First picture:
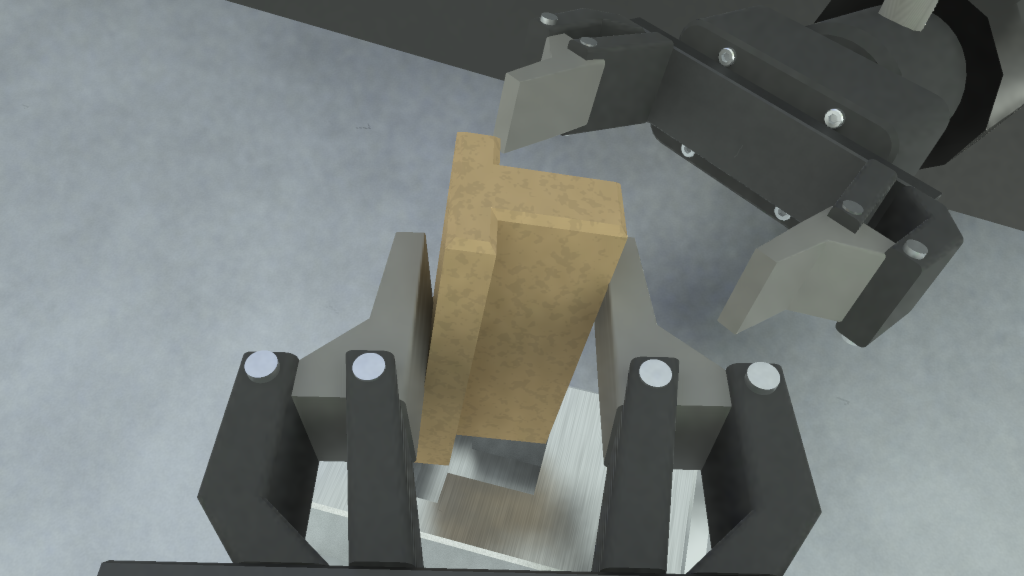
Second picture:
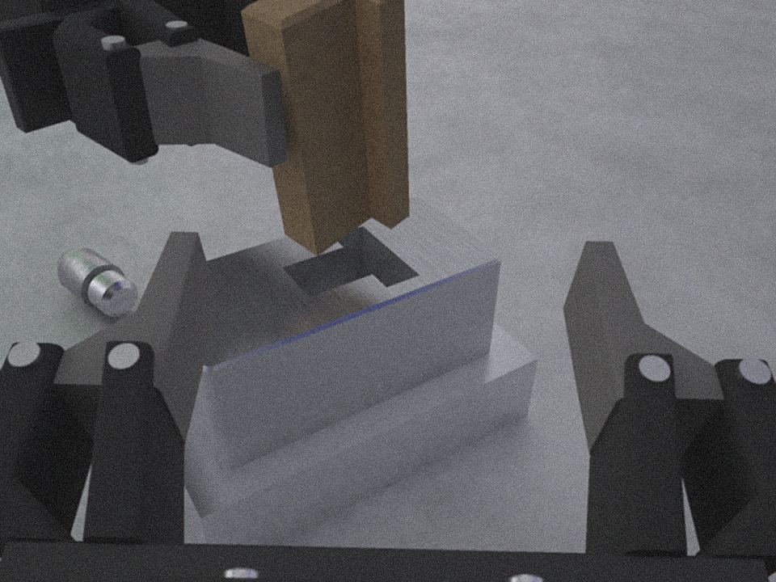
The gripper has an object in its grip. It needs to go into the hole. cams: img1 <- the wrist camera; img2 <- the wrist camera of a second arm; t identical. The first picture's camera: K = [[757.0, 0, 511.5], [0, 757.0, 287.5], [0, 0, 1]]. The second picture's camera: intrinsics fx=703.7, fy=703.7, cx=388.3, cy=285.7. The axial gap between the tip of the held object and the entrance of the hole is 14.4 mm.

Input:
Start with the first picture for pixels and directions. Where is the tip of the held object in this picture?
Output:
(482, 414)

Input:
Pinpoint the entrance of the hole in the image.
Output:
(476, 444)

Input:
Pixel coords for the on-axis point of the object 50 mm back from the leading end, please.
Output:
(525, 248)

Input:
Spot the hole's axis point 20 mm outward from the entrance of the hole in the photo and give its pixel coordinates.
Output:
(473, 401)

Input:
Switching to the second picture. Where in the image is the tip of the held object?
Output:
(338, 222)

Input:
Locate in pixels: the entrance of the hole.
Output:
(344, 265)

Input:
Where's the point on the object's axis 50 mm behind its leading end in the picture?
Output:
(317, 47)

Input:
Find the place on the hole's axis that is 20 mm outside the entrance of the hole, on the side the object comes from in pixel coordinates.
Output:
(342, 202)

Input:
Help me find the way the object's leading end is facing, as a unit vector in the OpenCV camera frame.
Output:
[0.04, 0.69, 0.72]

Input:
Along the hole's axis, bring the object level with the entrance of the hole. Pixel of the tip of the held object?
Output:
(340, 267)

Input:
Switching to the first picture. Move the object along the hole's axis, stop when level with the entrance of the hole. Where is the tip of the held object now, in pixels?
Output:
(483, 444)

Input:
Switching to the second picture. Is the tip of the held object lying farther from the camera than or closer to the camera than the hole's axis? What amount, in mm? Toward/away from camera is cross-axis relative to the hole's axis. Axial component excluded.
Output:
Closer, 1 mm

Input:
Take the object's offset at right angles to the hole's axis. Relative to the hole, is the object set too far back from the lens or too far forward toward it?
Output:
Too far forward toward the lens, 1 mm.

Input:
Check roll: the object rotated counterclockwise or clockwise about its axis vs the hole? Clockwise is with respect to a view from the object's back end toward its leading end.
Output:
Counterclockwise

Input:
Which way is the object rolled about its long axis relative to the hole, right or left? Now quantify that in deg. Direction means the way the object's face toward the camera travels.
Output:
Right, 14°

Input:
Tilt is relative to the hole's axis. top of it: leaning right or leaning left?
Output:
left

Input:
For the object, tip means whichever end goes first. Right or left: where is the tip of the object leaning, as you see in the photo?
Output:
right

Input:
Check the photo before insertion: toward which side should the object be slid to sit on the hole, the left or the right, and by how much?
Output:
The right, 1 mm

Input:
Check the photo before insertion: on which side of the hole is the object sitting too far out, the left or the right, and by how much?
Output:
The left, 1 mm

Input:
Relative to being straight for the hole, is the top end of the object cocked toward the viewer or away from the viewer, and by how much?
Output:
Toward the viewer, 10°

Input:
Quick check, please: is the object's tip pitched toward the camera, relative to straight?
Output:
No

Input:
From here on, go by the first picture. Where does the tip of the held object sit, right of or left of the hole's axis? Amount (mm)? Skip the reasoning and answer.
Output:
Right, 2 mm
